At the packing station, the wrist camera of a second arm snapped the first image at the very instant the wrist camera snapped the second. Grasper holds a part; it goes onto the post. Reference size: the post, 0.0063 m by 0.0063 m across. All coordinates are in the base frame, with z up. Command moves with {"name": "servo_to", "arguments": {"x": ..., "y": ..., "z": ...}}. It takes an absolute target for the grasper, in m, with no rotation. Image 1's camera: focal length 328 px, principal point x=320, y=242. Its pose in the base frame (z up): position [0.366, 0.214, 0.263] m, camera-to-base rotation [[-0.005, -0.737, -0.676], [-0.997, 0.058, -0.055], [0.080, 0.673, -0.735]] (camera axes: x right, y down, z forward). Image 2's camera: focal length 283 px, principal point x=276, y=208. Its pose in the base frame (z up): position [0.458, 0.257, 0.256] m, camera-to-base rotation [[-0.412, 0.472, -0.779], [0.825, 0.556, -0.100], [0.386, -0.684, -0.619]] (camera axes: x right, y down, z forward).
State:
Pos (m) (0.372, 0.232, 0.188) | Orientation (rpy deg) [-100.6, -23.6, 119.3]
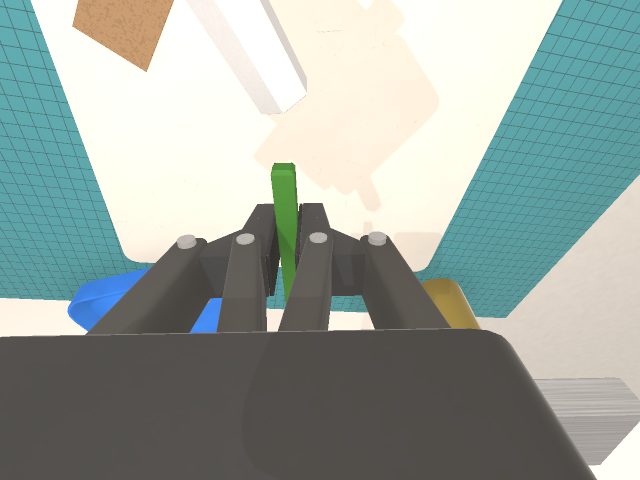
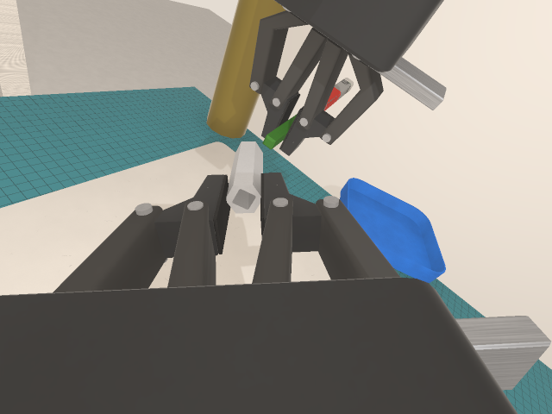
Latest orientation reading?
[-100.6, -23.6, 119.3]

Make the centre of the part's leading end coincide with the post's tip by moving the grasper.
{"name": "servo_to", "arguments": {"x": 0.354, "y": 0.234, "z": 0.189}}
